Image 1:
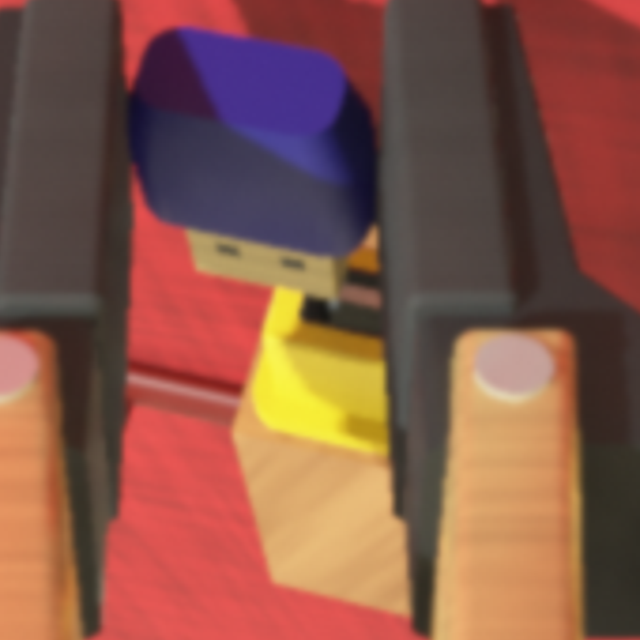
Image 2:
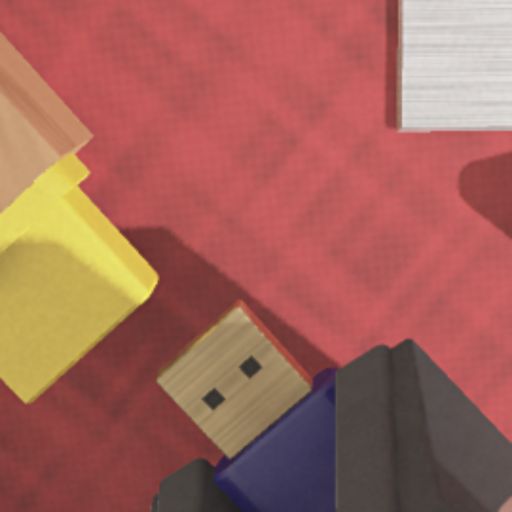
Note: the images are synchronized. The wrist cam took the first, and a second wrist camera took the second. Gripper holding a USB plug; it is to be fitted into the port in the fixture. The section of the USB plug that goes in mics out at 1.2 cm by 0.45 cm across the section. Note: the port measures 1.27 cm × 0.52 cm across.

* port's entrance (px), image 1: (382,306)
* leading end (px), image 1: (273,261)
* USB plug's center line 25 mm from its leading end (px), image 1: (245,114)
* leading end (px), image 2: (197,338)
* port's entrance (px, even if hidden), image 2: (95,340)
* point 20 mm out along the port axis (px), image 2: (221,474)
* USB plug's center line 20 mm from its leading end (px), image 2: (320,473)
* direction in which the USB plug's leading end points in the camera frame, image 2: [-0.66, -0.70, -0.27]
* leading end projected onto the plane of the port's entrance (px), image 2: (152,289)
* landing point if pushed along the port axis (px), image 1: (279,295)

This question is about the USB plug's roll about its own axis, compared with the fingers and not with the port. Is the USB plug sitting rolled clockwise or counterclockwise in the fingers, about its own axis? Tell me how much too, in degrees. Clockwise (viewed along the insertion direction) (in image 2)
clockwise, 15°

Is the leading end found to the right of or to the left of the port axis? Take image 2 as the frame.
right

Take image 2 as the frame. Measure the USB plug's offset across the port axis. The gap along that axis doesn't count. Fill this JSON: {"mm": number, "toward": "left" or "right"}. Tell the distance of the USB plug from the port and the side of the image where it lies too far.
{"mm": 8.1, "toward": "right"}

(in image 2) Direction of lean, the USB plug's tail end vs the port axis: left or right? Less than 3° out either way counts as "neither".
neither

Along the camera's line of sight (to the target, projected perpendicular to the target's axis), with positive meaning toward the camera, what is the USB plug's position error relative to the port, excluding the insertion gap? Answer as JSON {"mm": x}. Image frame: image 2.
{"mm": 3.0}

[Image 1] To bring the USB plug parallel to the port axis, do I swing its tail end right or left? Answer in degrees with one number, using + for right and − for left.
0
